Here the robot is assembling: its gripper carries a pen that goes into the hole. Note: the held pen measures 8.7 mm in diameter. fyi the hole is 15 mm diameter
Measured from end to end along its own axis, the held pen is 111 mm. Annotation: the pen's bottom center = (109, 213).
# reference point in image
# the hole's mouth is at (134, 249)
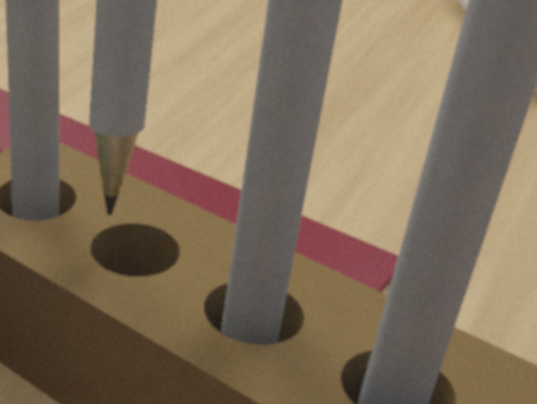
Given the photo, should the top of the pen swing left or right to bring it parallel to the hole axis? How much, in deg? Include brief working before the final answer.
Bottom at (109, 213)
30 mm back along its center line: (123, 39)
If it were straight, that would be at (116, 43)
The difference has a component of 6.8 px right
At about 6.93 px/mm, that's 6.8 / 6.93 = 1.0 mm
Its top leans asin(1.0 / 30) = 2° that way, so its bottom points left
Answer: 2° left
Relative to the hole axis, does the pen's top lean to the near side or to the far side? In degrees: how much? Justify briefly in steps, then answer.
If it were straight, the pen would be seen about 55° from end-on
It's seen about 58° from end-on
Its top leans 58 - 55 = 3° to the far side, so its bottom points to the near side
Answer: 3° to the far side
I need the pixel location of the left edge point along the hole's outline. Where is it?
(90, 246)
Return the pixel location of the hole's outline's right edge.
(180, 251)
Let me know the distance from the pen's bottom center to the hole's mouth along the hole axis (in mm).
7.2
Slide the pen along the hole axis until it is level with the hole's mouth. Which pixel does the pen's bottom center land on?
(108, 248)
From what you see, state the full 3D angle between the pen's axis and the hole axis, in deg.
3
